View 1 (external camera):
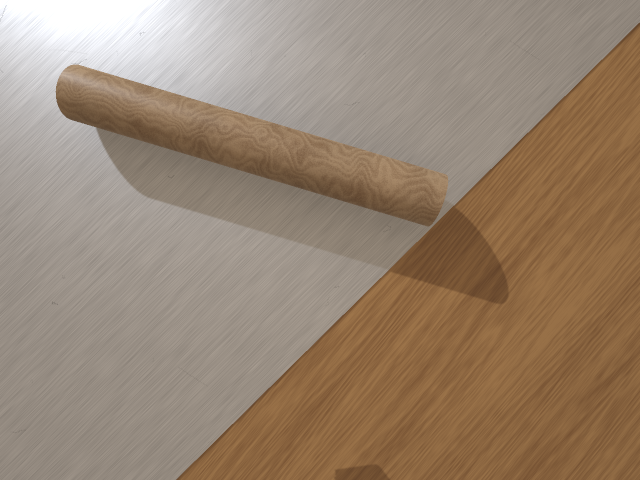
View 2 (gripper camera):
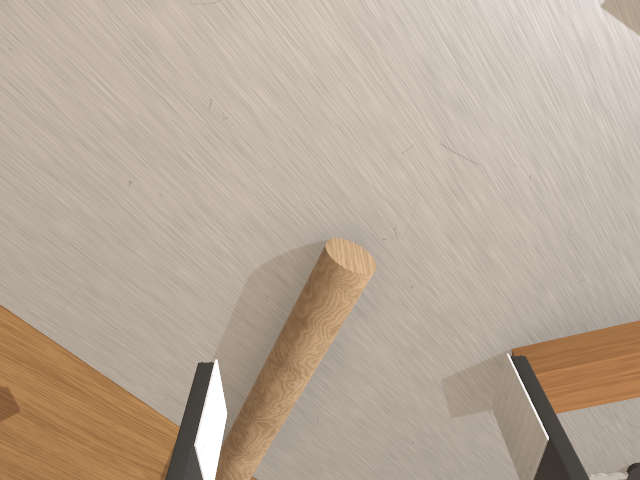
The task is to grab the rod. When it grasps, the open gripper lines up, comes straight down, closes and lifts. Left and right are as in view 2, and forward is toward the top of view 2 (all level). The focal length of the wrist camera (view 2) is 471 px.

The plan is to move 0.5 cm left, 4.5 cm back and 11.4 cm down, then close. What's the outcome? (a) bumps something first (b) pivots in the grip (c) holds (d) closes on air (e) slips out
c

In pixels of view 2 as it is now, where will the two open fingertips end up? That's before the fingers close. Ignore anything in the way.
(259, 276) and (401, 273)

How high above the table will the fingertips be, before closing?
0.7 cm
